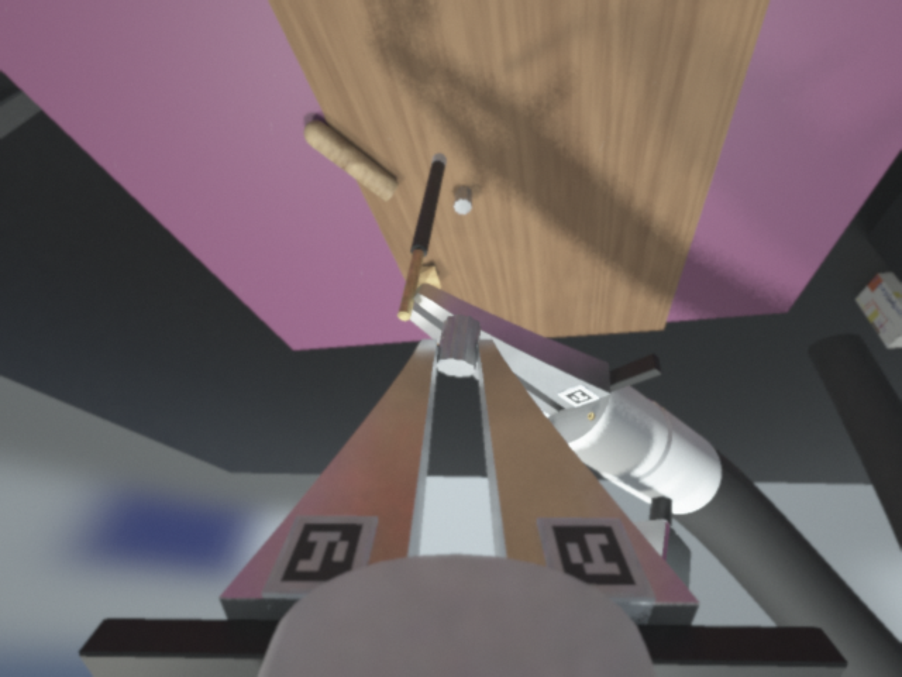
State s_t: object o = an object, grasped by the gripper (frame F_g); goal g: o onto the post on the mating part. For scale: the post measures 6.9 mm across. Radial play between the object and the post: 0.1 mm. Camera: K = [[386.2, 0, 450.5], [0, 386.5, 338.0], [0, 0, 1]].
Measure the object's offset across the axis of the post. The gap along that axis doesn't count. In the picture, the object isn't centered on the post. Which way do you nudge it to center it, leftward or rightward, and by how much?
Leftward, 29 mm
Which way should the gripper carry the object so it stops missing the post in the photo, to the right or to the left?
It should carry it to the left.
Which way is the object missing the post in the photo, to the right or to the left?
It's missing it to the right.
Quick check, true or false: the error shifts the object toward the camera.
True
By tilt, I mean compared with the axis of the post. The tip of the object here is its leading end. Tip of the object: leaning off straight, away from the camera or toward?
Toward
